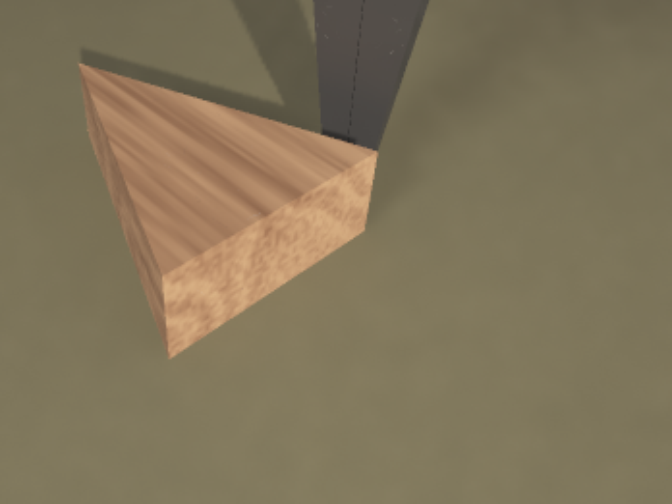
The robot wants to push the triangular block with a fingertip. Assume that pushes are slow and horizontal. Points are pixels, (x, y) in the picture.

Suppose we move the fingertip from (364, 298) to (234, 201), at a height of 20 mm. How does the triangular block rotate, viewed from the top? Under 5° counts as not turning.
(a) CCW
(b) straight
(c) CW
b
